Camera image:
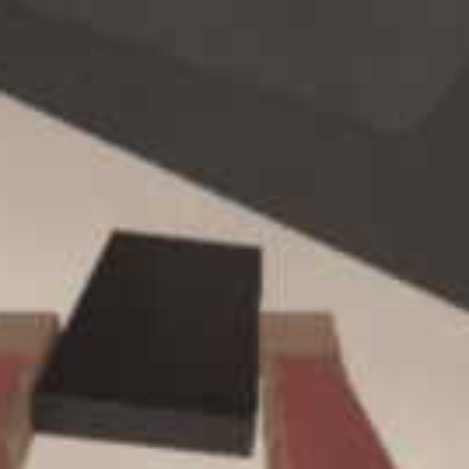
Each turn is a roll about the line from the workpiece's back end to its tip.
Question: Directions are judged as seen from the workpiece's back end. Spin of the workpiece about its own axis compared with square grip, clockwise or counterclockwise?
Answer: clockwise
